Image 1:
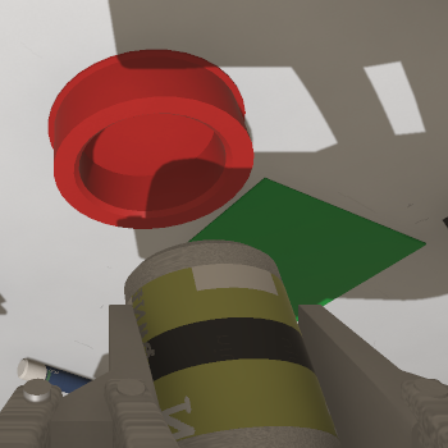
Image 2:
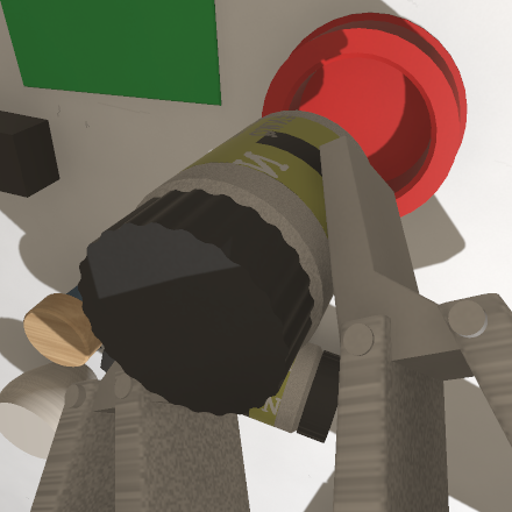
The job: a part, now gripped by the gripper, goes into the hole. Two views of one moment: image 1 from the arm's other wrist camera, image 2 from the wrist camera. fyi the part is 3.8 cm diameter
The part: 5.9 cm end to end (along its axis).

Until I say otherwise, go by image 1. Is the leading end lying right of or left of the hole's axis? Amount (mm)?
Right, 6.8 mm
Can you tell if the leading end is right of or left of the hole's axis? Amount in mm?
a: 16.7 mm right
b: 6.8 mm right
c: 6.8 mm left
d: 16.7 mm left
b
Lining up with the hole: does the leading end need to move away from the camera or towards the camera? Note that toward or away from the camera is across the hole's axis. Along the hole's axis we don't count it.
Towards
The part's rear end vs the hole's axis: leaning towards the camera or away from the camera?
Away
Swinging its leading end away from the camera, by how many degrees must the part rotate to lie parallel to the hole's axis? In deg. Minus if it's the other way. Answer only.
2.7
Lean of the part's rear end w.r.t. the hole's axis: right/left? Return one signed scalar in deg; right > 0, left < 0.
1.5
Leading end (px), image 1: [198, 276]
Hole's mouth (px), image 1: [152, 170]
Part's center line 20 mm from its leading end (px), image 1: [218, 361]
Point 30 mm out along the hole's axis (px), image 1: [167, 261]
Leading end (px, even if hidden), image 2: [301, 185]
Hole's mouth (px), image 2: [354, 136]
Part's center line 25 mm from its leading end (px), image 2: [263, 229]
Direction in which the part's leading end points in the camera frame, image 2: [0.34, -0.49, 0.80]
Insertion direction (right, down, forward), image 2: [0.29, -0.51, 0.81]
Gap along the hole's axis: 33.3 mm
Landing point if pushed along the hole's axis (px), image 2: [331, 141]
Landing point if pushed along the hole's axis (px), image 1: [176, 173]
